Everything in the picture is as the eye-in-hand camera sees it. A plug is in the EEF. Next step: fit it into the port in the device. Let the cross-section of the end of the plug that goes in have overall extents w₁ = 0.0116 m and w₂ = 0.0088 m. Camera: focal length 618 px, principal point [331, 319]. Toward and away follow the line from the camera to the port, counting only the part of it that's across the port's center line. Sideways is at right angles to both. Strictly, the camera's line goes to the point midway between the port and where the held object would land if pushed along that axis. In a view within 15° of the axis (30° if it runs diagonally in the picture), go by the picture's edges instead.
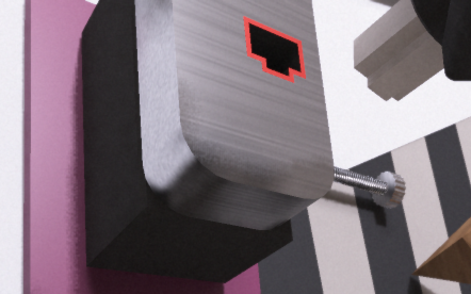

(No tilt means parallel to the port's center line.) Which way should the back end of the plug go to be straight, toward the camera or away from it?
Toward the camera, by 6°.
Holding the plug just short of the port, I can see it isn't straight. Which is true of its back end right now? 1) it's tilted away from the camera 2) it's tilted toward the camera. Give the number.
1
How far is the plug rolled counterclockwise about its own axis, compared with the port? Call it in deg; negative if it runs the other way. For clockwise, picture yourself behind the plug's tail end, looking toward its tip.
-12
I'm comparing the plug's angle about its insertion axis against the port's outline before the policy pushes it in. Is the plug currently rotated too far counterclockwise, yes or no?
No.
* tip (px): [375, 72]
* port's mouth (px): [275, 48]
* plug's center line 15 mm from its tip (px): [441, 20]
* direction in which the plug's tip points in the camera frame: [-0.68, 0.31, 0.66]
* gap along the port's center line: 19.6 mm
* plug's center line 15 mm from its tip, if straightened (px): [436, 20]
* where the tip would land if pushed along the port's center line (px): [310, 126]
